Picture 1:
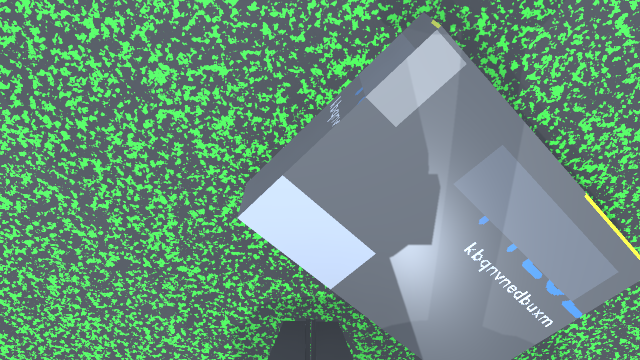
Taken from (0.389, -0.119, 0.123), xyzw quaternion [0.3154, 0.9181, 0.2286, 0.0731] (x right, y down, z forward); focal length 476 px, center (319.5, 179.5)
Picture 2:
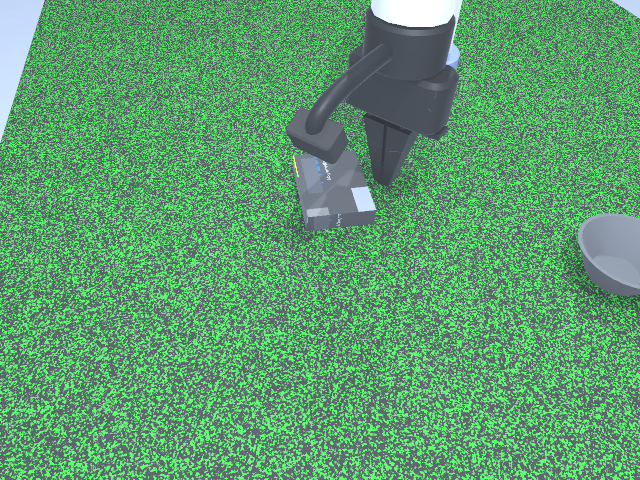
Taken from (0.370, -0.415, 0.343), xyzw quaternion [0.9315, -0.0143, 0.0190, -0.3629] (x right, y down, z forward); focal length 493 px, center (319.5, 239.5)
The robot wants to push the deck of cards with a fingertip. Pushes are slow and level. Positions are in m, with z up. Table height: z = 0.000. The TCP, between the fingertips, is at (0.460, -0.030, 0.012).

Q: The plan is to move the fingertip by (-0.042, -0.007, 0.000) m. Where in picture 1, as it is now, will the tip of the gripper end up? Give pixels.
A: (410, 255)

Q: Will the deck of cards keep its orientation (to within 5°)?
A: Yes.
